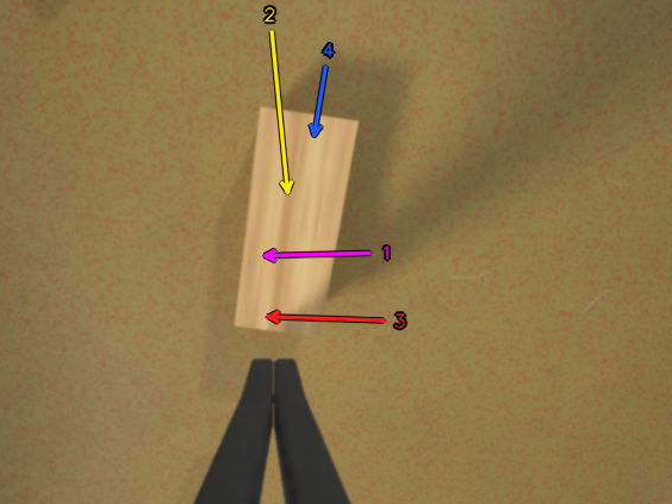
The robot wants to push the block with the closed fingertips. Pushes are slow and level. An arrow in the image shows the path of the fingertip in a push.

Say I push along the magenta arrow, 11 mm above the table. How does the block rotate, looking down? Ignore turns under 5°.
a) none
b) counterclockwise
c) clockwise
c
